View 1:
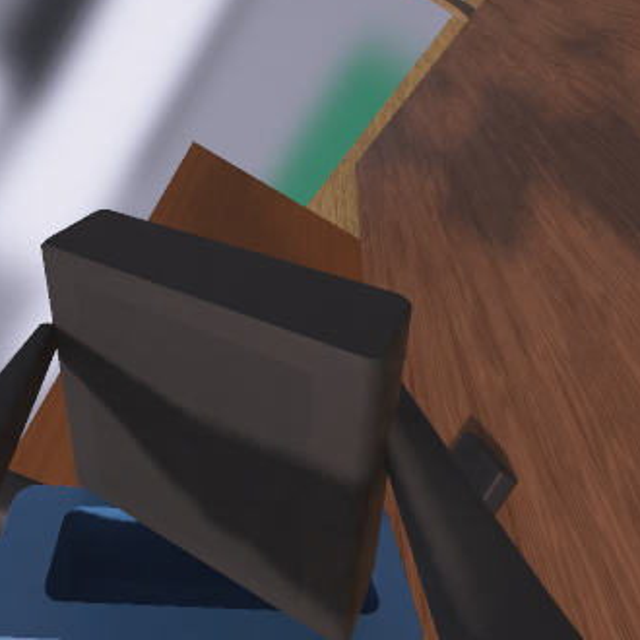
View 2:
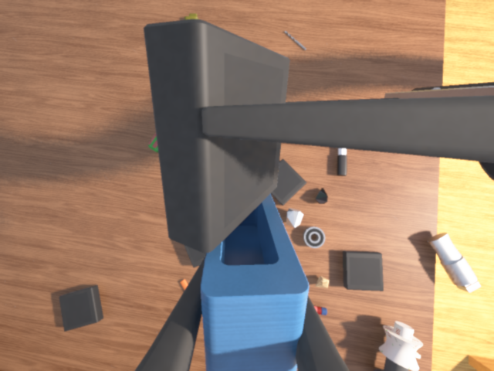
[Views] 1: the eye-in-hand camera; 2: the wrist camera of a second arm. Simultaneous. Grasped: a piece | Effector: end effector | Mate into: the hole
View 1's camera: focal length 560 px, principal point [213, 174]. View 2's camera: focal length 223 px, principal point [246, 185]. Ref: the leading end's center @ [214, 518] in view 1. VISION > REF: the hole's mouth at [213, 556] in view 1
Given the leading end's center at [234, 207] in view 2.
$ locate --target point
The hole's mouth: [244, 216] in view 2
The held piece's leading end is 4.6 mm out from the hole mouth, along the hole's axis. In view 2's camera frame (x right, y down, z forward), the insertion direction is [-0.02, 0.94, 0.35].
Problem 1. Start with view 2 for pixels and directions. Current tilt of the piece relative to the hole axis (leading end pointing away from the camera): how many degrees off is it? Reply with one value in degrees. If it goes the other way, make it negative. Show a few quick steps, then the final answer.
If it were straight, the piece would be seen about 64° from end-on
It's seen about 61° from end-on
Its rear end leans 64 - 61 = 3° towards the camera, so its leading end points away from the camera
=> +3

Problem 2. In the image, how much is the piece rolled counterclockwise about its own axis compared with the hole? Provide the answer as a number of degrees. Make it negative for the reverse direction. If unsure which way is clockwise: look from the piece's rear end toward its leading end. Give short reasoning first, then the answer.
Across its leading end, its midline runs from [218, 202] to [251, 211]
Matched to the hole, that would run from [215, 206] to [253, 207]
So it's rolled about 31° clockwise
=> -31

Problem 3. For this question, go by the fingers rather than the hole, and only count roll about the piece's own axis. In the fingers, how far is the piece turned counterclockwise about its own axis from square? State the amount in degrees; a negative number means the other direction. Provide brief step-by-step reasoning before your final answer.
Across its leading end, its midline runs from [218, 202] to [251, 211]
Square in the fingers, that would run from [215, 206] to [253, 207]
So it's rolled about 31° clockwise
=> -31

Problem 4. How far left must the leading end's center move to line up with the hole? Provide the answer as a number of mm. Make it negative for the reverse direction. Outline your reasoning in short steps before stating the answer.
Leading end at [234, 207], hole at [244, 216]
Gap along the axis ≈ 4.6 mm
Pushed straight in, it lands at [234, 216]
Its miss has a component of 10.5 px left
Scale that way ≈ 2.25 px/mm
Offset = 10.5 / 2.25 = 4.7 mm
=> -4.7

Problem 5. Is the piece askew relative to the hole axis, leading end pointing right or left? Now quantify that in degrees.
left, 1 deg
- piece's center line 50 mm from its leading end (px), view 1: [209, 318]
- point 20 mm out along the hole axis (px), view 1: [217, 484]
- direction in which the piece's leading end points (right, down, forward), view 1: [0.02, 0.92, 0.39]
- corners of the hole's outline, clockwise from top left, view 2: [225, 190], [258, 190], [280, 264], [219, 265]
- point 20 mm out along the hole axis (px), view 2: [245, 173]
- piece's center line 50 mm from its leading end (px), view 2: [237, 80]
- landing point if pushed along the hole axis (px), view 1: [213, 533]
